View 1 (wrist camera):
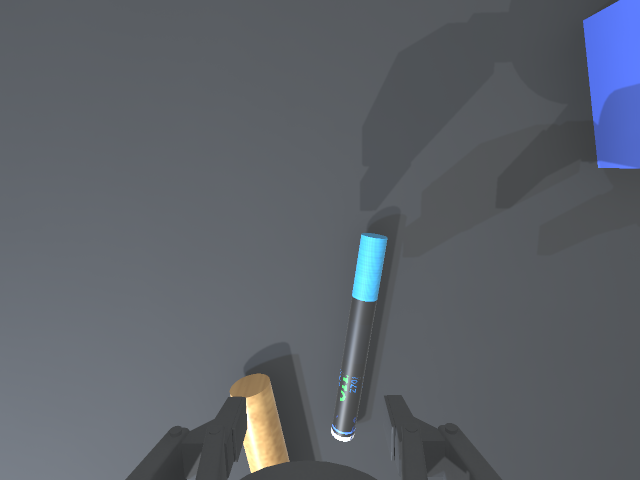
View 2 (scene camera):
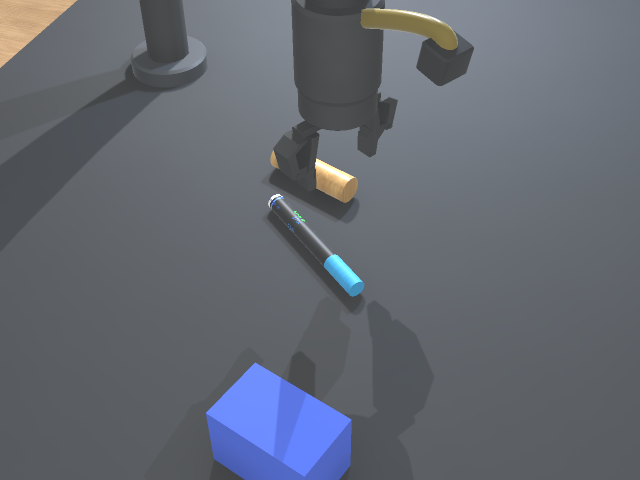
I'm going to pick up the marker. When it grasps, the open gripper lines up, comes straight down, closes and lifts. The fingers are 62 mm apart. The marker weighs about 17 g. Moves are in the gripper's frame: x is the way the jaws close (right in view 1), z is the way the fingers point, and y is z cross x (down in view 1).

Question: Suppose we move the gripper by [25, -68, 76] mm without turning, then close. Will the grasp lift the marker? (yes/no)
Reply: yes
